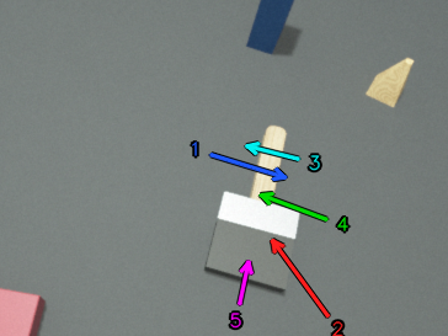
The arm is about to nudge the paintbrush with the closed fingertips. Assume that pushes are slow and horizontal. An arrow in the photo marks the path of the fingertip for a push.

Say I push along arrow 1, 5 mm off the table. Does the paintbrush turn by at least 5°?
Yes
